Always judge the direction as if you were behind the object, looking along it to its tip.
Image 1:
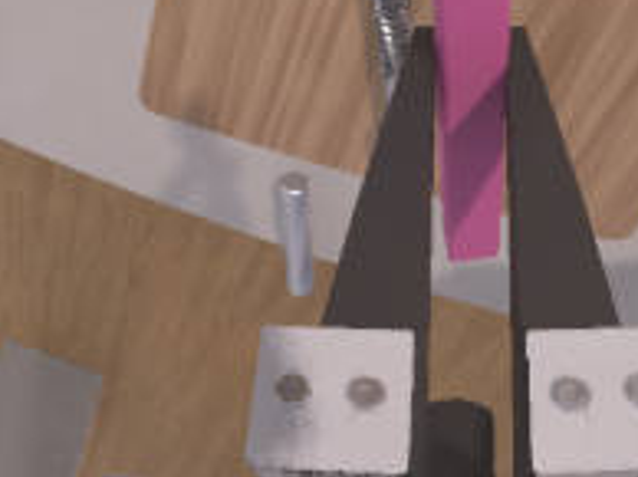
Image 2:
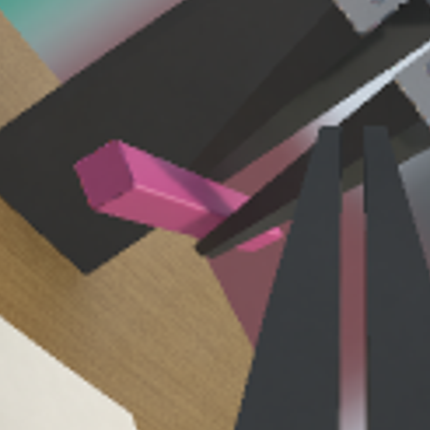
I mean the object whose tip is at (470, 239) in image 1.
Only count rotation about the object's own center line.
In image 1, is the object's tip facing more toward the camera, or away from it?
away
